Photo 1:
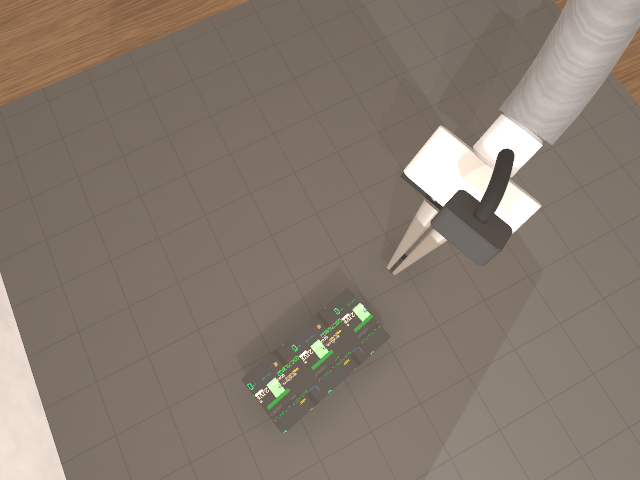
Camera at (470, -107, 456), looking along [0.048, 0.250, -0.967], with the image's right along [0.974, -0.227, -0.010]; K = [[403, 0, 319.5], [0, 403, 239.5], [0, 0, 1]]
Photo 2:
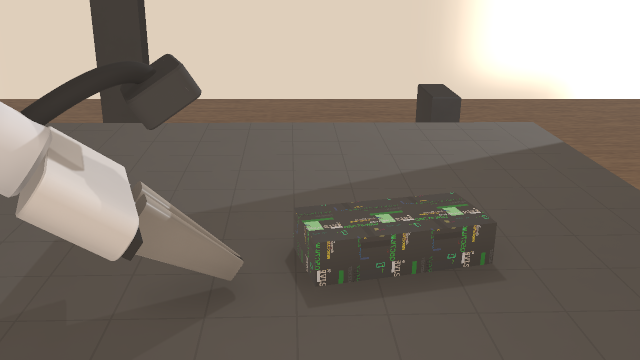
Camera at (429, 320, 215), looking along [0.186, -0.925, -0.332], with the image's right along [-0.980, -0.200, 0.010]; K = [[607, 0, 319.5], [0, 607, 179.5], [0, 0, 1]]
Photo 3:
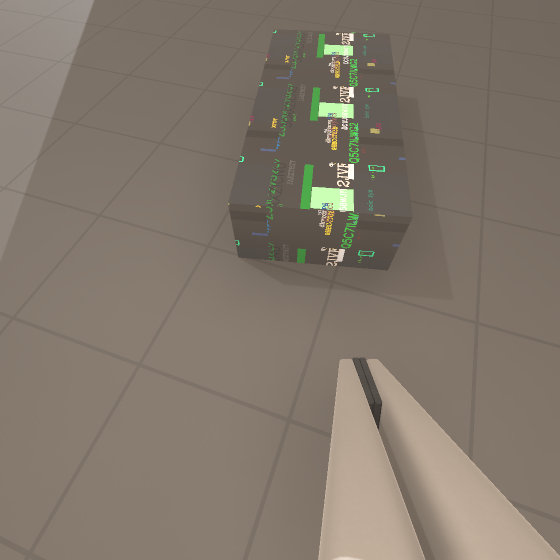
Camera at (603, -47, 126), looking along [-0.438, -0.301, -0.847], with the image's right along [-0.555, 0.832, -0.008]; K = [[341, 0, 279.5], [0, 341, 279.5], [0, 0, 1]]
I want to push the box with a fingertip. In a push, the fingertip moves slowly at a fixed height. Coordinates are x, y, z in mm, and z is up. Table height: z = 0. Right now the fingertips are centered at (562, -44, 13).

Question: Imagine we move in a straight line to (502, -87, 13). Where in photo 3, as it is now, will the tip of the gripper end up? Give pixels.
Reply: (332, 211)

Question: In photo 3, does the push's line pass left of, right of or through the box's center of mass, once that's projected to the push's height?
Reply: Through it

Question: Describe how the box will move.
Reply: It slides along with almost no turn.

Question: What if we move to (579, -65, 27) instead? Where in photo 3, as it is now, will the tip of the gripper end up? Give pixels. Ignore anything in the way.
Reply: (274, 372)

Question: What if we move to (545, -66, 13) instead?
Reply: (324, 306)
